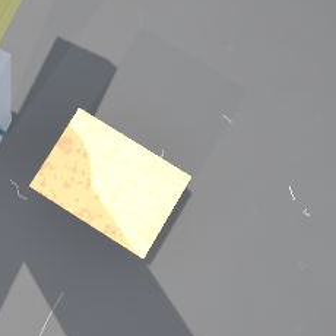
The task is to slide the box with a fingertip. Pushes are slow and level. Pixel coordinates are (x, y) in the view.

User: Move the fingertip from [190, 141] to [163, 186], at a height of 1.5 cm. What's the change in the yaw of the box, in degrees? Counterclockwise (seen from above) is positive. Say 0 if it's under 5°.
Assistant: -23

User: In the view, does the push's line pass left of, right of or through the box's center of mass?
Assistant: Right of it

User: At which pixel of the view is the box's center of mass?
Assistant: [110, 183]
